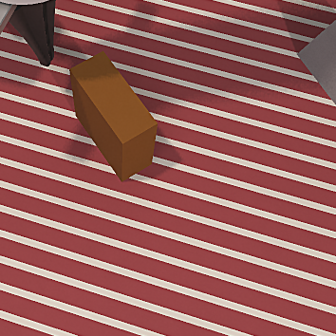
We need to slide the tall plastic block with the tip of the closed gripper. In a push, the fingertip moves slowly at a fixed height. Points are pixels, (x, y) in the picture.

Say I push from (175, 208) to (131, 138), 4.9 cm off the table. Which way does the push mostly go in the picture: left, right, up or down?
up

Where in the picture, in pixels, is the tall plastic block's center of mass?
(112, 119)

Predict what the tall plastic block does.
It slides along with almost no turn.
